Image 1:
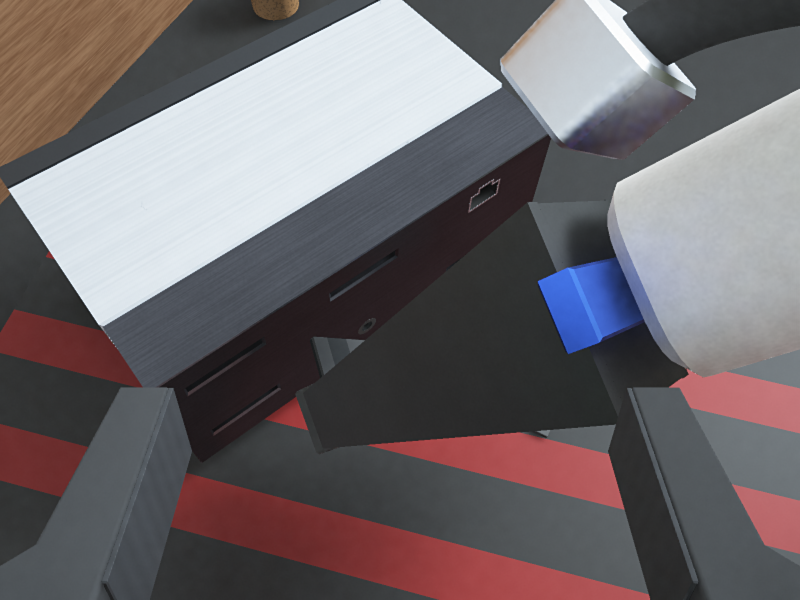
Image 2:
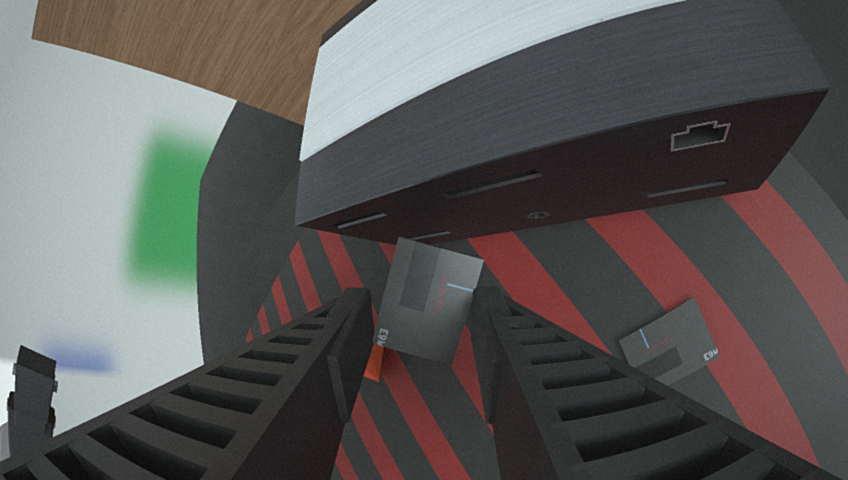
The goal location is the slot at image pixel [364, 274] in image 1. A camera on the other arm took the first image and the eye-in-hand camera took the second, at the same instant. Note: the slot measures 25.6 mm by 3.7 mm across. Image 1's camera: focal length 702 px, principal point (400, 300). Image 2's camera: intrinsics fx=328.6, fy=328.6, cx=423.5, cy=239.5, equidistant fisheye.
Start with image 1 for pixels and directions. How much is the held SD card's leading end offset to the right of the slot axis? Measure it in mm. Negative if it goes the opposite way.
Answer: -18.1
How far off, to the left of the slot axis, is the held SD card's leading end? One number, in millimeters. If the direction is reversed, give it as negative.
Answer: 18.1
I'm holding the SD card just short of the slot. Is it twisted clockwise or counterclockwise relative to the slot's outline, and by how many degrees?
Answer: Clockwise, 37 degrees.
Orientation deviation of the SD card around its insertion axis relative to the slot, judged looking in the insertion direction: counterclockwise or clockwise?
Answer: clockwise
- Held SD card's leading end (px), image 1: (344, 340)
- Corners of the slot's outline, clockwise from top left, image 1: (331, 293), (396, 250), (396, 256), (332, 299)
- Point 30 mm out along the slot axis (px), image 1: (425, 342)
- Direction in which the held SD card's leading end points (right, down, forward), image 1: [-0.30, -0.84, 0.45]
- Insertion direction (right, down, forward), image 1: [-0.63, -0.68, 0.37]
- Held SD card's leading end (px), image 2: (441, 247)
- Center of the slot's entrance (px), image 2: (488, 185)
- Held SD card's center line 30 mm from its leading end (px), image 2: (413, 347)
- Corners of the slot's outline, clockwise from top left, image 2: (441, 194), (533, 170), (539, 175), (449, 197)
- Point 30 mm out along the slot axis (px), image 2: (494, 311)
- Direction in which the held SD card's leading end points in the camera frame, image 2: [0.26, -0.96, -0.06]
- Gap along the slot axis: 12.6 mm
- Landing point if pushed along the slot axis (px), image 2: (440, 203)
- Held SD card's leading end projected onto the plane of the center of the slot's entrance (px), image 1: (319, 311)
